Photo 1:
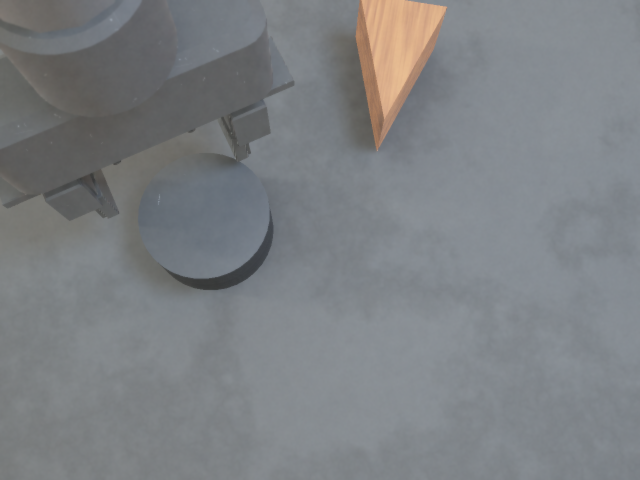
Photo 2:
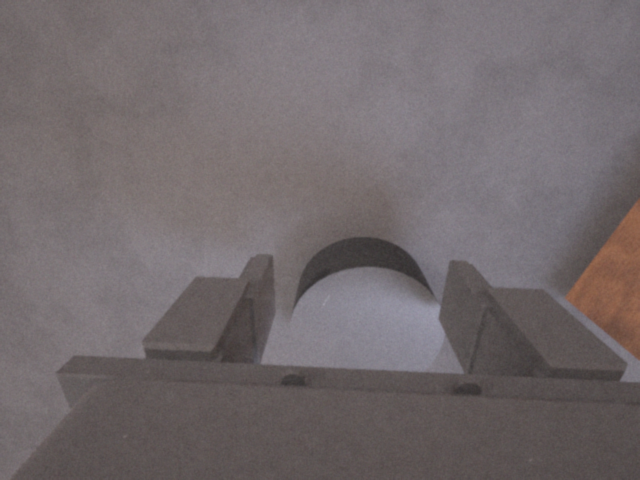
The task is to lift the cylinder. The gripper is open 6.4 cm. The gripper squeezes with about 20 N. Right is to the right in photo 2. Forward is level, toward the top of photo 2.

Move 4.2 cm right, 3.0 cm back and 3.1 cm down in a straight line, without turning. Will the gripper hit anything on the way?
Yes
